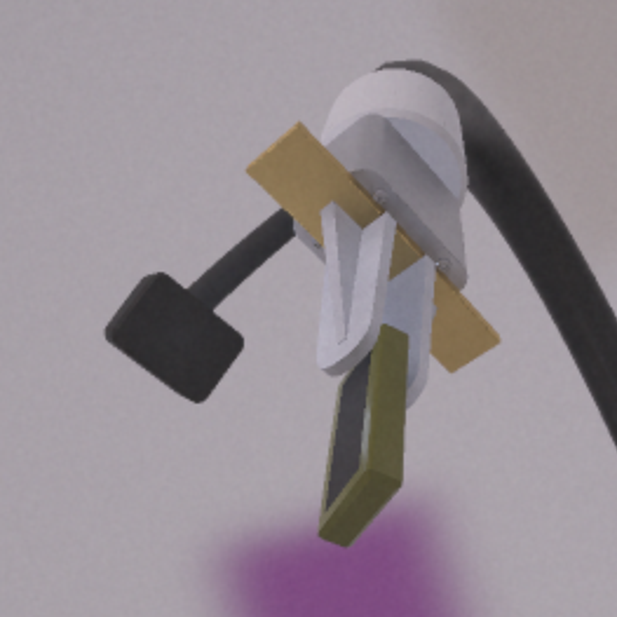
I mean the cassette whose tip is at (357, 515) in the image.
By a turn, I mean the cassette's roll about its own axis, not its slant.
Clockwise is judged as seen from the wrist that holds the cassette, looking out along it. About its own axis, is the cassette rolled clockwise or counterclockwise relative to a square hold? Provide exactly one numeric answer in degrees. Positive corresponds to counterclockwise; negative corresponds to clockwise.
-20
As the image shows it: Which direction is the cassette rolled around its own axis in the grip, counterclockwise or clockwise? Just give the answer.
Counterclockwise
